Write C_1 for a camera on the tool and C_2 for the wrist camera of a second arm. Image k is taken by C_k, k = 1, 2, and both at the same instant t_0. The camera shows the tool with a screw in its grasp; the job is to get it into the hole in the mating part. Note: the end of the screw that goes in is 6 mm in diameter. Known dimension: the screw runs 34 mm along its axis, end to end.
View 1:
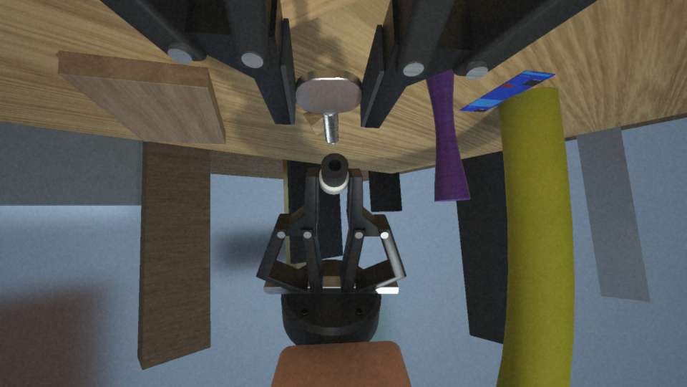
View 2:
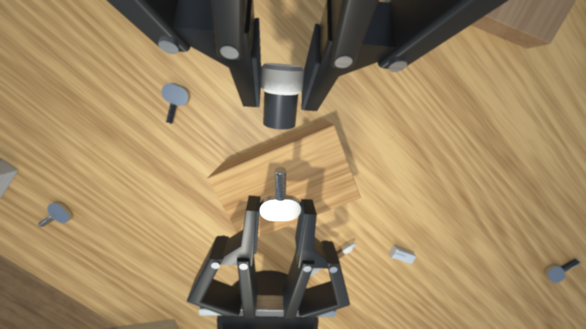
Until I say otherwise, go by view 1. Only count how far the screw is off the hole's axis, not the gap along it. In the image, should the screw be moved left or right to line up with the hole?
Right

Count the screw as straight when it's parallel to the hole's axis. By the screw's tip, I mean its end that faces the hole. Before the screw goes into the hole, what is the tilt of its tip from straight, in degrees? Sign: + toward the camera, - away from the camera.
+6°

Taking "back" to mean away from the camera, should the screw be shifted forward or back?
forward

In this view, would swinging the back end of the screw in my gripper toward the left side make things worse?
Yes

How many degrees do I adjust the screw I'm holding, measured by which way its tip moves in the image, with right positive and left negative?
-4°
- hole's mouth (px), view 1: [334, 165]
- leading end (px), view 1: [332, 138]
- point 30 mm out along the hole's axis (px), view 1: [337, 136]
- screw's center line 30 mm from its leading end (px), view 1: [328, 85]
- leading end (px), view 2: [280, 169]
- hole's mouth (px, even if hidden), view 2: [279, 124]
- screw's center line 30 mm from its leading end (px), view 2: [280, 213]
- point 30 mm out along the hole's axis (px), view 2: [275, 182]
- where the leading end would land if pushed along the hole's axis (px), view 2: [283, 123]
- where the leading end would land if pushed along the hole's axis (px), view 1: [331, 161]
